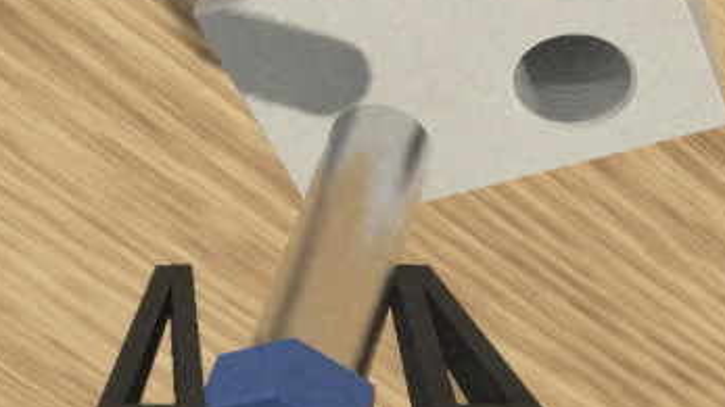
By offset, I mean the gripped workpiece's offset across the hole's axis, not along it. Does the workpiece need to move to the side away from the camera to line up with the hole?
No

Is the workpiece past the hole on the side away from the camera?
Yes

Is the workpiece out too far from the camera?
Yes

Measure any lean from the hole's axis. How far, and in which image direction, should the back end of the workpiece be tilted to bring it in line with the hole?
8.6° to the right

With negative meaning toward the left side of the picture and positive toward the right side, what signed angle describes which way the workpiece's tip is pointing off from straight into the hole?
+8.6°

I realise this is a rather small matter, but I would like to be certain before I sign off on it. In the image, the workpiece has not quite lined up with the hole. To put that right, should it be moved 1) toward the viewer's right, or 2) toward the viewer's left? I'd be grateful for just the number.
1

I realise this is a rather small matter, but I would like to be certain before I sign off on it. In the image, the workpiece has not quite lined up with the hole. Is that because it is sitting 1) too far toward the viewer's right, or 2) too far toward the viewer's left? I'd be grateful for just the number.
2

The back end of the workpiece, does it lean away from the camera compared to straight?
No
